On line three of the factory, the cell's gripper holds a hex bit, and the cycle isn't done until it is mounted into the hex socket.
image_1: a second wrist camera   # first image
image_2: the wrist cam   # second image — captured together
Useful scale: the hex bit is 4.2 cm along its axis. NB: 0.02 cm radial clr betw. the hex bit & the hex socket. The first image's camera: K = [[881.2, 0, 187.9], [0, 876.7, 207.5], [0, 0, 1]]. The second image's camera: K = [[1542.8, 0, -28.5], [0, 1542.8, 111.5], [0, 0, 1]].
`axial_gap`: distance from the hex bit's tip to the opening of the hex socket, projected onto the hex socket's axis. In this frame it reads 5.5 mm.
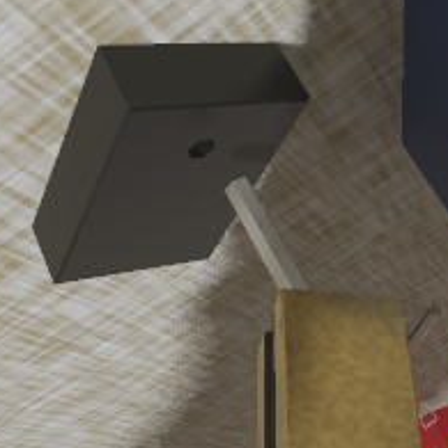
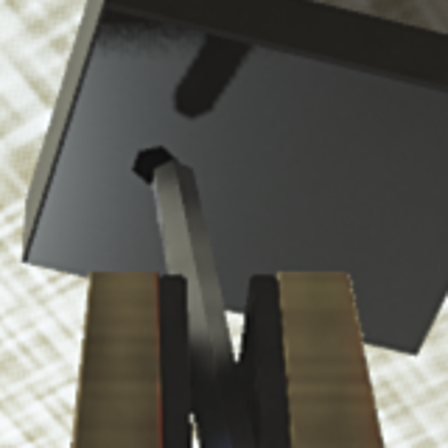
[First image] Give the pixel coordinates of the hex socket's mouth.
[201, 149]

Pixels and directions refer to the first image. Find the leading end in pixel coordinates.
[236, 184]

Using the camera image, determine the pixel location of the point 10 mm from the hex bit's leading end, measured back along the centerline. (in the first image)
[274, 253]

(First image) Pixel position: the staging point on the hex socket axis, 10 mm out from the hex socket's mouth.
[236, 214]

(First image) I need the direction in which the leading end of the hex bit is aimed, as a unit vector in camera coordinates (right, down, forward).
[-0.42, -0.80, 0.43]

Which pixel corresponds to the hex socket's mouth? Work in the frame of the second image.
[155, 165]

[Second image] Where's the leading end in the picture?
[172, 178]

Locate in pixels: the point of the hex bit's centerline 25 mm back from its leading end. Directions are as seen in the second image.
[214, 385]

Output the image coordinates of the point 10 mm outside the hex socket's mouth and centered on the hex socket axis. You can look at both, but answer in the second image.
[159, 237]

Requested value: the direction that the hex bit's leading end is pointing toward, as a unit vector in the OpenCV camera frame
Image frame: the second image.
[0.02, -0.46, 0.89]

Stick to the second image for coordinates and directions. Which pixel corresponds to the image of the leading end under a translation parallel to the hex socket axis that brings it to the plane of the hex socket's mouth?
[169, 140]

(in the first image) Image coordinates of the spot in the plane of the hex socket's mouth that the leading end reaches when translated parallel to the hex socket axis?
[217, 150]

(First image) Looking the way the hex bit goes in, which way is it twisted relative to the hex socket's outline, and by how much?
Counterclockwise, 16.2°

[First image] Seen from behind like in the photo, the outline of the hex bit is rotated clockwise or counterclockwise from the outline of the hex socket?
counterclockwise

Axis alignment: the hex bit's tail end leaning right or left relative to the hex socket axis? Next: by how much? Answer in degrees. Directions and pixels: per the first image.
Right, 0.7°

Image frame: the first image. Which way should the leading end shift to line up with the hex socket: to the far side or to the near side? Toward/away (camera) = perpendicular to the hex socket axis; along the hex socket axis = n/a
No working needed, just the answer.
Near side

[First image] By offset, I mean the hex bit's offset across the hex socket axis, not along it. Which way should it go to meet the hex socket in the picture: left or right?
Left

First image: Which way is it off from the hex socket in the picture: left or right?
Right

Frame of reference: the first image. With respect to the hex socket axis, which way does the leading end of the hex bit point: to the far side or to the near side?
Near side

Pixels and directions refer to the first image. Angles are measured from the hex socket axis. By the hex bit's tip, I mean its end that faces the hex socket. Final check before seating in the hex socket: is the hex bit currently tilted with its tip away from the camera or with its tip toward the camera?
It is tilted with its tip 3.9° toward the camera.

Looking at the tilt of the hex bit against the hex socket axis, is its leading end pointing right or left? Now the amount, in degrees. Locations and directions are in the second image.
Left, 3.5°

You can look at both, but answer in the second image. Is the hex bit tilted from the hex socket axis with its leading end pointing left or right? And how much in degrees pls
Left, 3.5°
